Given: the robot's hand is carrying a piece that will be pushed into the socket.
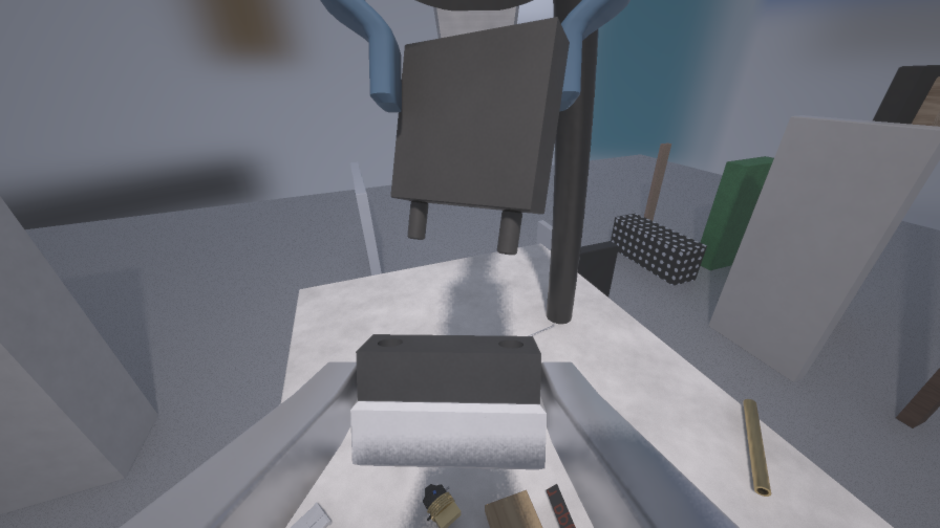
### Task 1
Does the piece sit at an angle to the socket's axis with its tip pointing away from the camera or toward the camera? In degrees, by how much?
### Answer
away, 1°

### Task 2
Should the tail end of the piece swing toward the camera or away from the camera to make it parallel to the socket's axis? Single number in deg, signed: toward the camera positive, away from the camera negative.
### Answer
-1

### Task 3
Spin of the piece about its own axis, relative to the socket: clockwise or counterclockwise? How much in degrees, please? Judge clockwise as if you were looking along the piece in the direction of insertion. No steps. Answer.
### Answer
clockwise, 28°

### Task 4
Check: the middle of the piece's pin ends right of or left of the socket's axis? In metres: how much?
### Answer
right, 0.0024 m

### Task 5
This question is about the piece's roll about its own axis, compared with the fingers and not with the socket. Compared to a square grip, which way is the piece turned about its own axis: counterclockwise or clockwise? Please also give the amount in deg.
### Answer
clockwise, 28°

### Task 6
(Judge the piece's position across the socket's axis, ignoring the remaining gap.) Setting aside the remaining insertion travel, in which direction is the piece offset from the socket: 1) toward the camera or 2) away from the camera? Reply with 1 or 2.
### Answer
2

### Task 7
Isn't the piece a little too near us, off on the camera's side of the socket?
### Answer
No

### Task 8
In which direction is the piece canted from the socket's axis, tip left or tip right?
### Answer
left

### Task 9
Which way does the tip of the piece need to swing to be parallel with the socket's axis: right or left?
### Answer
right

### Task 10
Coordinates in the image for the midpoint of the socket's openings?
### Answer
(450, 343)

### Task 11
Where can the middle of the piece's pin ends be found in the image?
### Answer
(457, 245)

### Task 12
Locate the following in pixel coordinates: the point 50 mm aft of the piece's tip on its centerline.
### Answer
(477, 85)

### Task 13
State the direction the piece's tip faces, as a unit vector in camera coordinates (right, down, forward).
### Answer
[-0.12, 0.99, 0.12]

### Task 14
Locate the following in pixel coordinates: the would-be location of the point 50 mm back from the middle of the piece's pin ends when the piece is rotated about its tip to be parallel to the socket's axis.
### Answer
(457, 84)

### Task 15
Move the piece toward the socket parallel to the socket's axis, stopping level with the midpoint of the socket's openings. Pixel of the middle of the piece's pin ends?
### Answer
(458, 326)

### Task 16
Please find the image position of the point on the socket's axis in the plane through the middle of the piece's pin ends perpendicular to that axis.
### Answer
(450, 249)
